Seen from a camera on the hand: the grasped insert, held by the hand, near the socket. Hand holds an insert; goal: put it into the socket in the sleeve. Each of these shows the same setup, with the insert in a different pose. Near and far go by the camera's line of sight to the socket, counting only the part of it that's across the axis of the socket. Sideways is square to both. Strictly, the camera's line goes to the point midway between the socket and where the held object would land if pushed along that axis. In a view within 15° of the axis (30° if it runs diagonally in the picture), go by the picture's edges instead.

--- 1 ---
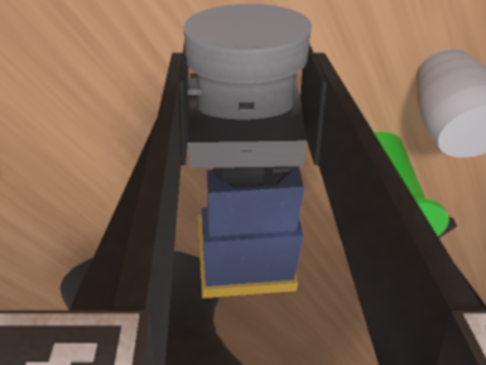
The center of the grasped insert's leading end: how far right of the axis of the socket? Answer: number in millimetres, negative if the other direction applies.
-3.7
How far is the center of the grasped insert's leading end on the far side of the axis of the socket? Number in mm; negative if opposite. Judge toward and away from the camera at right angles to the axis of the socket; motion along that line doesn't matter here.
-0.7
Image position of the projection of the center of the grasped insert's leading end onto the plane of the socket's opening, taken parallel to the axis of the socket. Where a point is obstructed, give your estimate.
(242, 179)

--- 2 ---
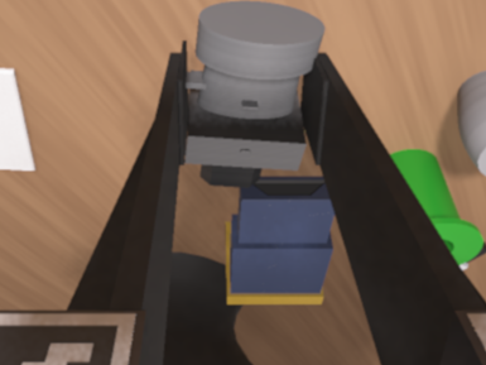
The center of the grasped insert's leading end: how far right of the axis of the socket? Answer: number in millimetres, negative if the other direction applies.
-17.9
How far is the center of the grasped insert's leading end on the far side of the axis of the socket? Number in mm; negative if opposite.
-3.1
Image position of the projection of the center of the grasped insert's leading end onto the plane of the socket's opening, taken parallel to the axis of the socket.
(229, 189)

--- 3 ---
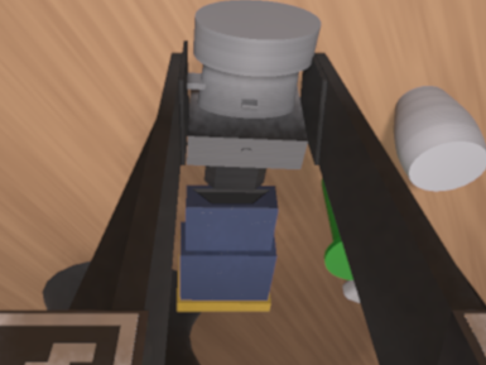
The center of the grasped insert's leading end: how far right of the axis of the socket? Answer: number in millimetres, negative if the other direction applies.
0.5
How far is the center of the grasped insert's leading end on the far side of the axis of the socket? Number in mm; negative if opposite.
-3.9
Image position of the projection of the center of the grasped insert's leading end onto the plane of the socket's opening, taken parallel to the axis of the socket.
(232, 206)

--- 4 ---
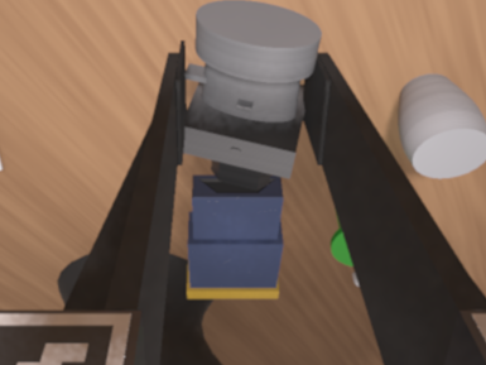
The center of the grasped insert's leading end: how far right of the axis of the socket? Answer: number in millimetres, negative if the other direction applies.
0.3
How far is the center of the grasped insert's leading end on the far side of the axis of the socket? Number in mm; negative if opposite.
-5.7
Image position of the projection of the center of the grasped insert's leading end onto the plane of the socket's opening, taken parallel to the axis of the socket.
(237, 200)

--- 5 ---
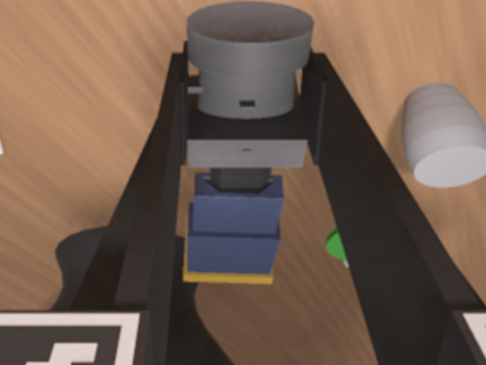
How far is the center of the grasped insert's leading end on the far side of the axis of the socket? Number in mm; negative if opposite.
-6.6
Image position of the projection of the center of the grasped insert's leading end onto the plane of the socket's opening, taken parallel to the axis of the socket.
(237, 203)

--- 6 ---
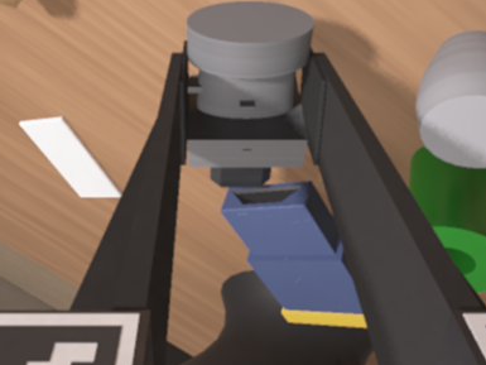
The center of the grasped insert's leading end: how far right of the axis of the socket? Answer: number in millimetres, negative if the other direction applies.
-3.9
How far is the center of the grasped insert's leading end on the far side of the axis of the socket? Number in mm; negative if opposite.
3.2
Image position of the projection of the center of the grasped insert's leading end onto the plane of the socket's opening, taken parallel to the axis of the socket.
(249, 197)

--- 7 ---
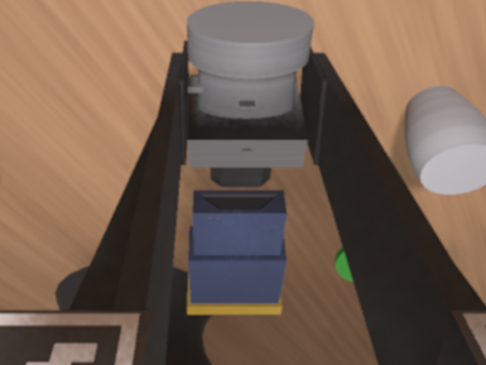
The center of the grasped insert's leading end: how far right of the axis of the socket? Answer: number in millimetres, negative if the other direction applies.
0.0
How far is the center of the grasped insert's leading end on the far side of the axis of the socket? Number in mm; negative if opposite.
0.0
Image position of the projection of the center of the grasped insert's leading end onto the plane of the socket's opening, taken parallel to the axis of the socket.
(239, 201)

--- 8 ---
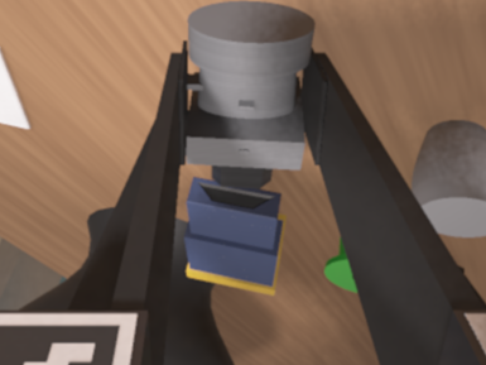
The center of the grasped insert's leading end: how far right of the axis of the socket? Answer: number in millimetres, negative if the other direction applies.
2.1
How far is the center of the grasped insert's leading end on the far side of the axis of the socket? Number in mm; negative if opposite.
-0.7
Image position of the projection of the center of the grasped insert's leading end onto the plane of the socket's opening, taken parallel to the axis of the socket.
(240, 199)
